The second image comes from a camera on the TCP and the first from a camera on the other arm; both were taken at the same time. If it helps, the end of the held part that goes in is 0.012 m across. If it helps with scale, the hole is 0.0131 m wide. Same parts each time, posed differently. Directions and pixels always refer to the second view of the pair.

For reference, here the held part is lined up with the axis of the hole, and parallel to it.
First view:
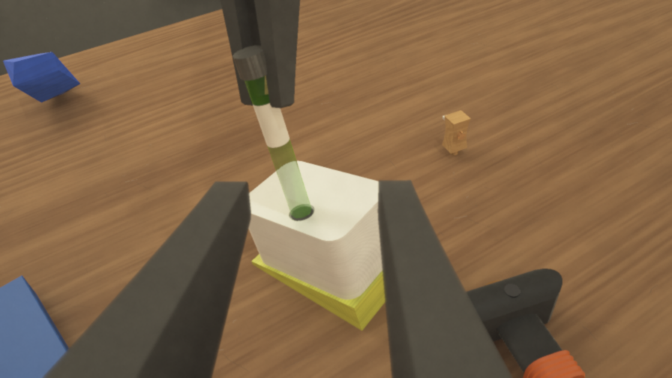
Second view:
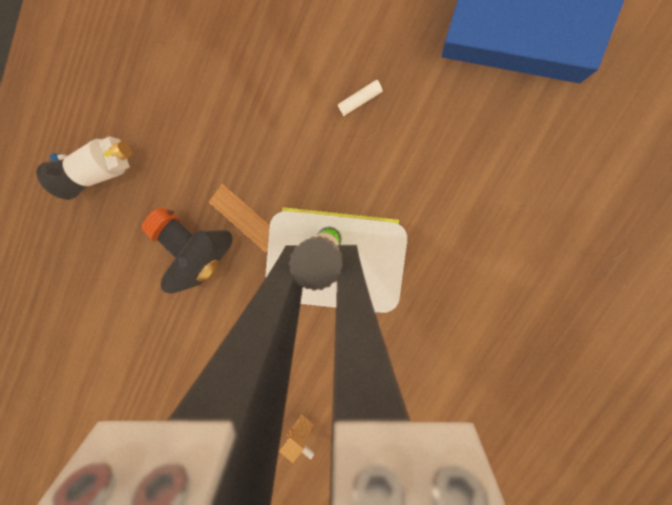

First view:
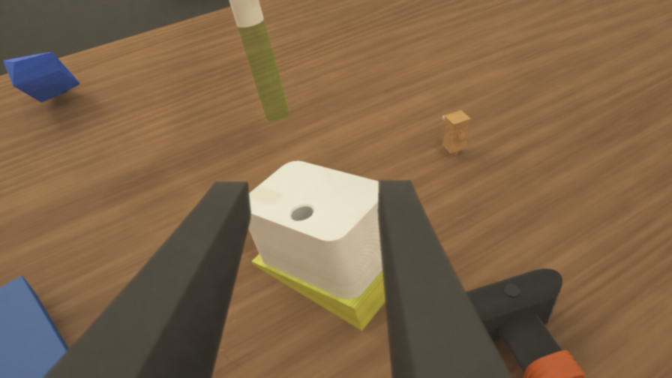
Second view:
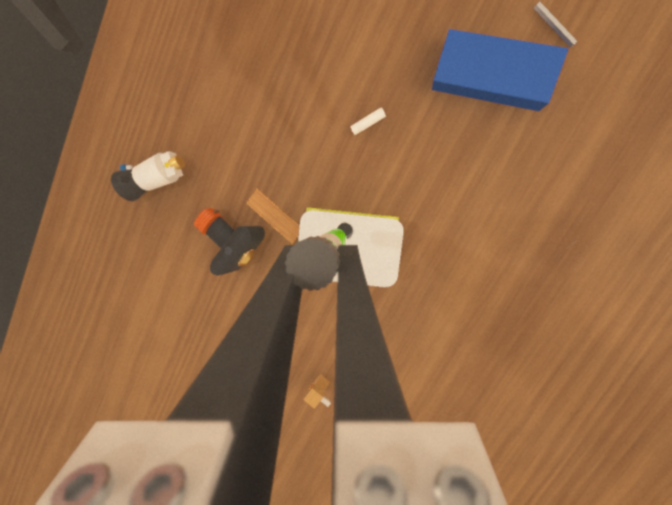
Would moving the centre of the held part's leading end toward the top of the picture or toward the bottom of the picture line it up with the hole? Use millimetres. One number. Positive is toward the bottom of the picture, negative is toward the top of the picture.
-1.2
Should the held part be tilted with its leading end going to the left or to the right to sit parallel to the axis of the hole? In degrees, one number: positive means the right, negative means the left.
-2
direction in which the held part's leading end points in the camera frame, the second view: [0.08, -0.11, 0.99]
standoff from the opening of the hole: 61.9 mm

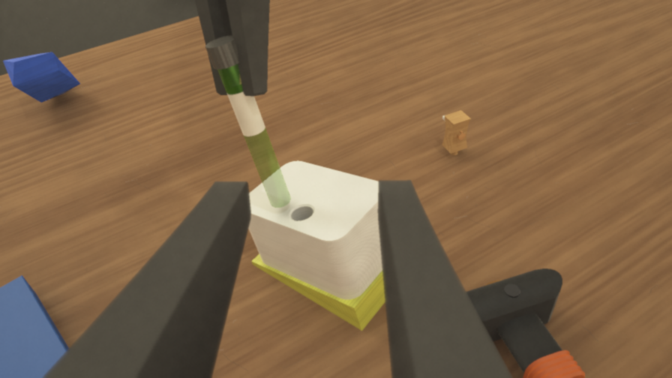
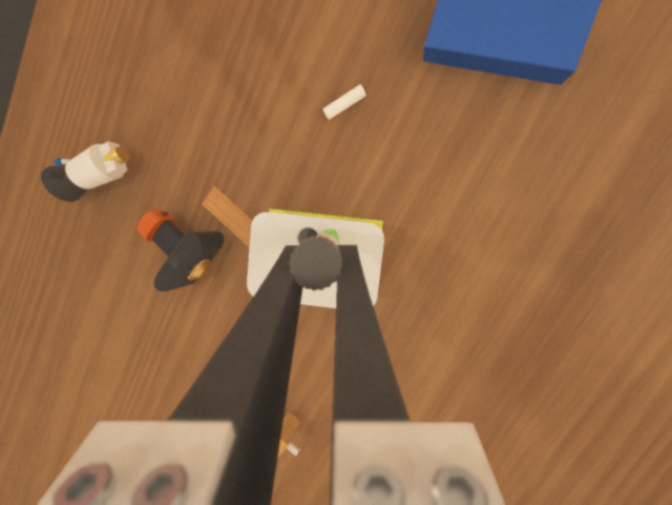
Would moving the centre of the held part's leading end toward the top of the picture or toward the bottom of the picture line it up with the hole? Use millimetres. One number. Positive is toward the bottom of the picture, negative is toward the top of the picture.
0.3
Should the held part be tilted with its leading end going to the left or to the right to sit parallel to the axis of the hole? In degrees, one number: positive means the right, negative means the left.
2
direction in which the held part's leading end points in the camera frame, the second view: [0.02, -0.11, 0.99]
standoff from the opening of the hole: 4.8 mm
